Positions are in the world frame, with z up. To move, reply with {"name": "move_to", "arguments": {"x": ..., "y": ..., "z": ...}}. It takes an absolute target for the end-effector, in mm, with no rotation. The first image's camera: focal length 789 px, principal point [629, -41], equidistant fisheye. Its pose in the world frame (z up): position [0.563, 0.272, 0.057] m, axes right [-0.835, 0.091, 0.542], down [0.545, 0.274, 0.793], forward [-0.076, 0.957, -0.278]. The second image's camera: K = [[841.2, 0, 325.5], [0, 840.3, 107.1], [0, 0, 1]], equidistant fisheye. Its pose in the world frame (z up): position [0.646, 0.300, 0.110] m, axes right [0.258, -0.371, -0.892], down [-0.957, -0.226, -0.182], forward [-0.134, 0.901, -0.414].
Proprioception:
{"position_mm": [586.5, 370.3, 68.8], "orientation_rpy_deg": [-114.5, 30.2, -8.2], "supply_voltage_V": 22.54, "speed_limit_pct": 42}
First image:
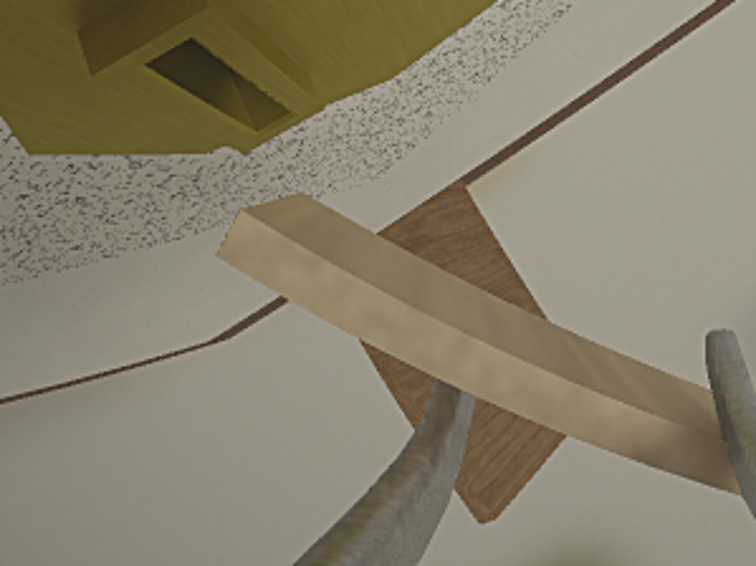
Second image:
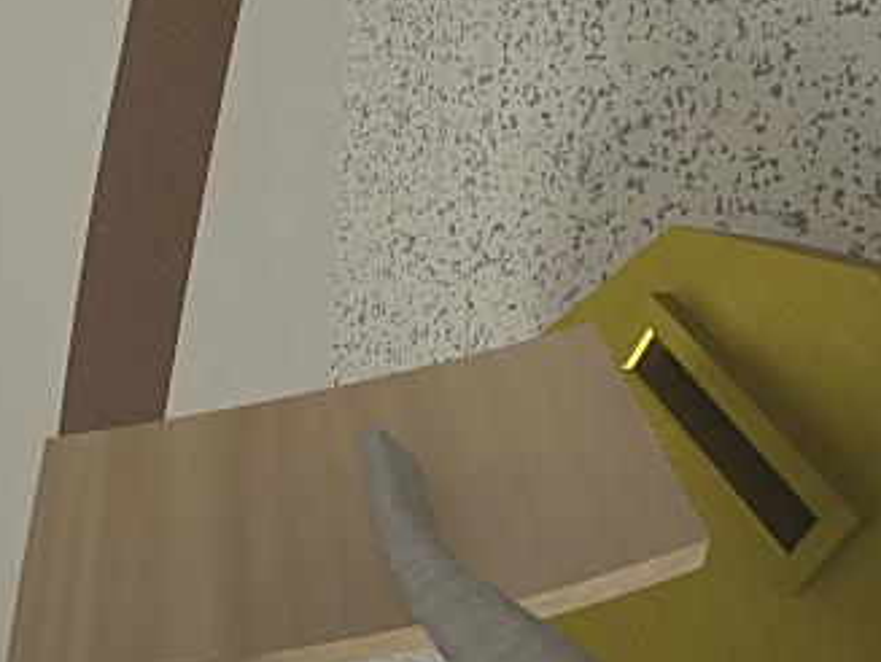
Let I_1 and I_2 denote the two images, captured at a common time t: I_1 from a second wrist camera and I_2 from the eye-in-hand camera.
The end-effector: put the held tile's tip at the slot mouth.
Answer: {"name": "move_to", "arguments": {"x": 584.2, "y": 370.8, "z": 53.3}}
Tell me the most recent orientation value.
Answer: [-114.5, 30.2, -8.2]
